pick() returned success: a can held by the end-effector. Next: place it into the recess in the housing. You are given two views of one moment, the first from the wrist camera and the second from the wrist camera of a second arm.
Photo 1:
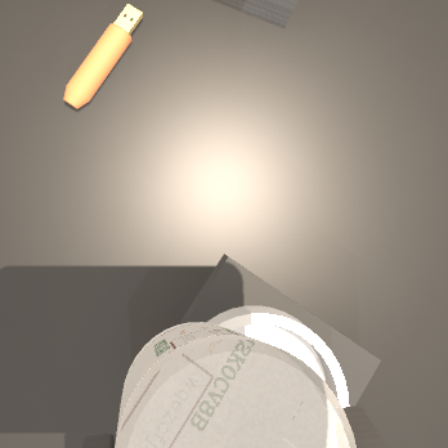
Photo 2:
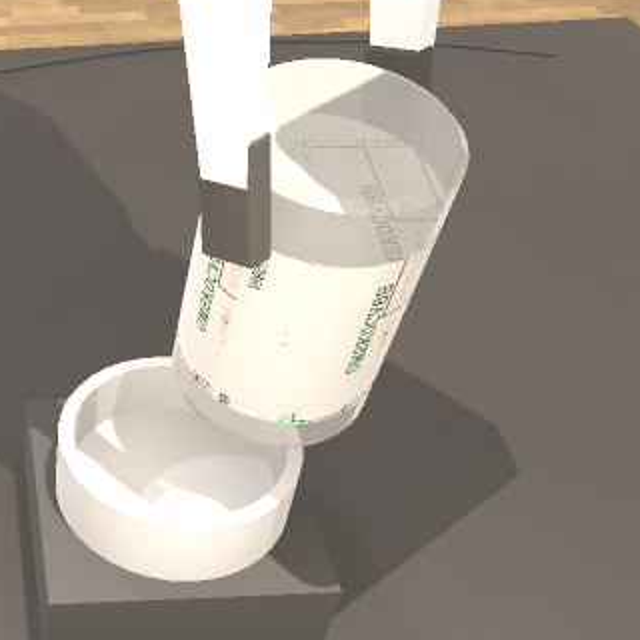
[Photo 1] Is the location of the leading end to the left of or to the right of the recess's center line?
Left

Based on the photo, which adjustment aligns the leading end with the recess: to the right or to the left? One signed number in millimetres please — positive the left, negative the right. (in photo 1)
-20.8

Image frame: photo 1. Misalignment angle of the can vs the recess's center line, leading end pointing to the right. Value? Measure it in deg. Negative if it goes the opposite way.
-7.0

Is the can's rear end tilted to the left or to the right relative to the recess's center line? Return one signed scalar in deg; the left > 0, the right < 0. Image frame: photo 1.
-7.0

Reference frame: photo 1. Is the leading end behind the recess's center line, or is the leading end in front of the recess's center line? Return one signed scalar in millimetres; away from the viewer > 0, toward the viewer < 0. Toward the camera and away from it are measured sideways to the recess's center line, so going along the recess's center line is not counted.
-10.5

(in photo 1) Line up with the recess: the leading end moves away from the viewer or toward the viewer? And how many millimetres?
10.5 mm away

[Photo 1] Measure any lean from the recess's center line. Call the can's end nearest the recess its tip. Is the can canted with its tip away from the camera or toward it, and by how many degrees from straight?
Tip away from the camera, 5.4°

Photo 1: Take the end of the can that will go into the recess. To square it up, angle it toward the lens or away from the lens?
Toward the lens
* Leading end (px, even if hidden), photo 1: [196, 399]
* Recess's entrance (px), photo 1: [262, 404]
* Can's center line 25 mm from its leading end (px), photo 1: [206, 417]
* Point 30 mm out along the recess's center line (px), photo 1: [276, 439]
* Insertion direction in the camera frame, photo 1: [-0.01, 0.17, 0.99]
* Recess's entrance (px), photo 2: [179, 436]
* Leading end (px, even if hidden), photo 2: [267, 373]
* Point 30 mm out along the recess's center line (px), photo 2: [195, 343]
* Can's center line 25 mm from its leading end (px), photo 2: [288, 304]
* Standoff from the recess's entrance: 12.4 mm
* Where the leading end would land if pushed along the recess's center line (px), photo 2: [258, 410]
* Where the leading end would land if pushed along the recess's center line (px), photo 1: [195, 388]
